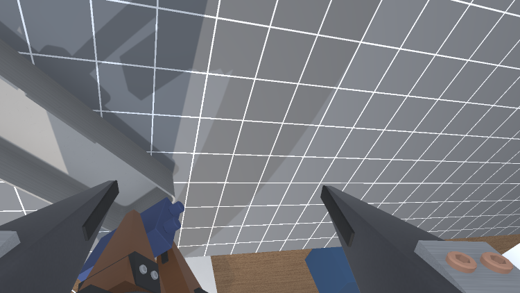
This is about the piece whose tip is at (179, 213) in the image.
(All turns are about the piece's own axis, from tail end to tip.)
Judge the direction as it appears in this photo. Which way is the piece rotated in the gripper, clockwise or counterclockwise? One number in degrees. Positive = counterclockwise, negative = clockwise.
-25
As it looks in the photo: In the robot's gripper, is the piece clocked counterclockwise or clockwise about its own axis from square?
Clockwise
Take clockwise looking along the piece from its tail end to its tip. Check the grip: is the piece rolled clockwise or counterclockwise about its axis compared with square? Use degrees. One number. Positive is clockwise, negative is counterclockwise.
-25
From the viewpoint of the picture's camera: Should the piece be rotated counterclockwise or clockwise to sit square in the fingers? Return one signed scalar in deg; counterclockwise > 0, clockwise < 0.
25
